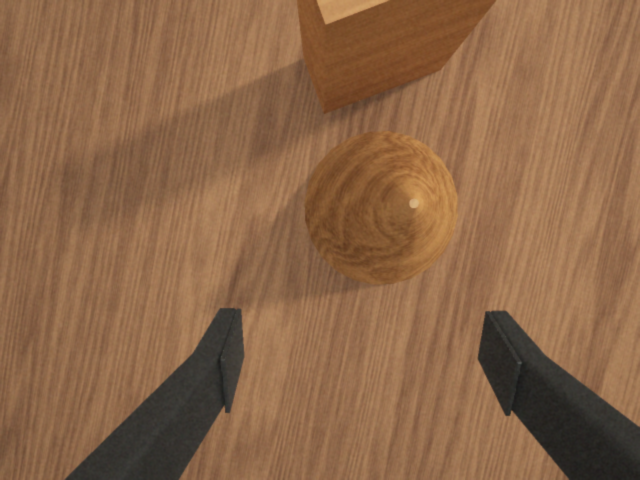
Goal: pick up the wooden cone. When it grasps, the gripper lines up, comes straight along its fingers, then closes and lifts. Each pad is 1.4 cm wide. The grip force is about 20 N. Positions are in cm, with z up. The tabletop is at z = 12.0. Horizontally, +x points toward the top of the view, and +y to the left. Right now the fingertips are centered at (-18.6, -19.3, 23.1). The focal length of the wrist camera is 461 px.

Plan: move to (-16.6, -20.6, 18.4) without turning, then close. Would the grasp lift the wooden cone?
No

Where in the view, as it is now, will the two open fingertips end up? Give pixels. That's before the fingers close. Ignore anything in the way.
(303, 240) and (474, 242)
